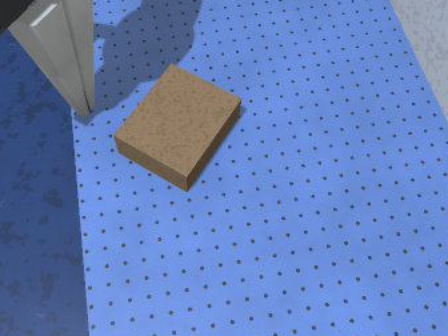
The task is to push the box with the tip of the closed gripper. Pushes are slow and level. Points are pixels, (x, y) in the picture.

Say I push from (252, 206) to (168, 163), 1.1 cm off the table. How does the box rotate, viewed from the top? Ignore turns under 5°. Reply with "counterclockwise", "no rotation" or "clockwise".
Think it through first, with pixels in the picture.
In the picture, it goes mostly left.
The center of mass is at (179, 126).
The push's line passes below the center of mass.
Pushing left, below the center of mass, turns it clockwise.
Answer: clockwise
